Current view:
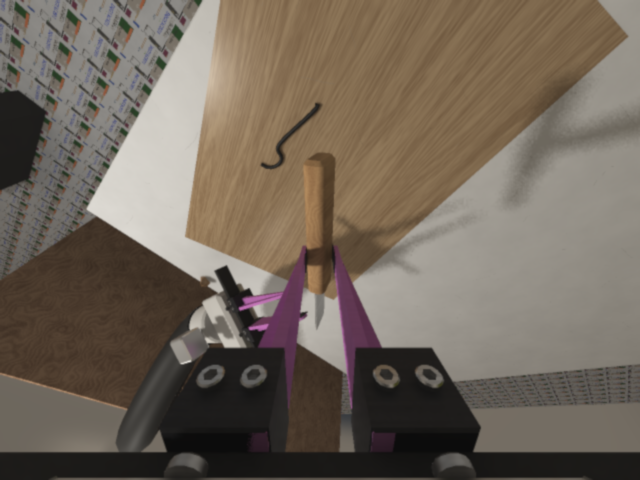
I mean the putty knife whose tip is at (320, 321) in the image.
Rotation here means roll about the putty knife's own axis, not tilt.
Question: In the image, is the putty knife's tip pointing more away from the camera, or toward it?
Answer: Away
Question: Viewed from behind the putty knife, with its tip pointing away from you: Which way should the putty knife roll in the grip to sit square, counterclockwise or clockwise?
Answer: Counterclockwise
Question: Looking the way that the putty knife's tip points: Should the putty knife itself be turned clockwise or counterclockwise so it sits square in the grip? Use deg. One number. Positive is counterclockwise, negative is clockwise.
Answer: 20.4
